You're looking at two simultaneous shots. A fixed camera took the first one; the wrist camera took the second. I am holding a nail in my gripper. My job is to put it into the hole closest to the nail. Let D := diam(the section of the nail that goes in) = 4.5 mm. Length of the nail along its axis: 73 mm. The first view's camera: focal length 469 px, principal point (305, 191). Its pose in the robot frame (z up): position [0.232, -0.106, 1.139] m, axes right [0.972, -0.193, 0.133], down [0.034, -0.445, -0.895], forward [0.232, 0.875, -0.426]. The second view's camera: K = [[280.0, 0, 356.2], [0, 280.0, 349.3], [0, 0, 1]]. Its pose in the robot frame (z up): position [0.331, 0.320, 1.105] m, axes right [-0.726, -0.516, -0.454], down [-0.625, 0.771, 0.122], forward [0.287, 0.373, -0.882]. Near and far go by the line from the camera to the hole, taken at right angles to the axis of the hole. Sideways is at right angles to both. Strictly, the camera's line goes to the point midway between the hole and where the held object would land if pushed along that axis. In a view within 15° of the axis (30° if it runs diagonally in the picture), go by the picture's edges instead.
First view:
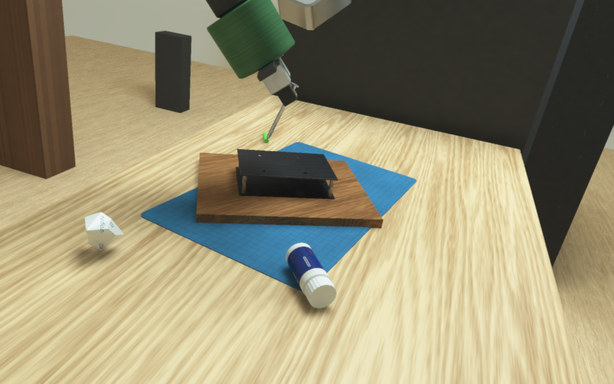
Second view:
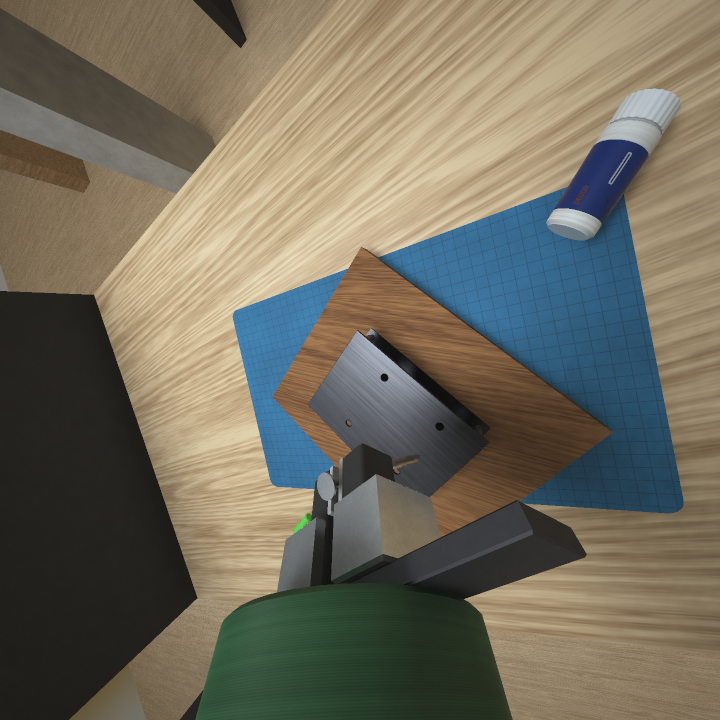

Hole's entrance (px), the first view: (263, 170)
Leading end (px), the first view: (266, 140)
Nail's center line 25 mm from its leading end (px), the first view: (275, 122)
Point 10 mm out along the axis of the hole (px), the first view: (264, 163)
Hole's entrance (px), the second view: (439, 426)
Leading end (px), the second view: (420, 455)
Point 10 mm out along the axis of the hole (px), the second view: (436, 432)
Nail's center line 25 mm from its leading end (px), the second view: (396, 463)
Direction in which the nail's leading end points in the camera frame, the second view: [0.66, 0.12, 0.74]
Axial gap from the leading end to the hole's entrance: 35.4 mm
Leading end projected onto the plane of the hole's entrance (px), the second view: (433, 432)
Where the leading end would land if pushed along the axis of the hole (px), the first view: (263, 168)

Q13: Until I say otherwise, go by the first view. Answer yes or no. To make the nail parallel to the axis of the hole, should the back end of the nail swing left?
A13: Yes

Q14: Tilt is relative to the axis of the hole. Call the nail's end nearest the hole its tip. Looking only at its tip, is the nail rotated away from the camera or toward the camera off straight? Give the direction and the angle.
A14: Toward the camera, 2°

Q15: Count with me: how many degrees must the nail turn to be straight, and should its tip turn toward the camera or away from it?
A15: 2 degrees, away from the camera.

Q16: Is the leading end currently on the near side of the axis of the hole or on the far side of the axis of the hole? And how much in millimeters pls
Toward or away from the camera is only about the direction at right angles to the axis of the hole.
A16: 6.2 mm to the far side
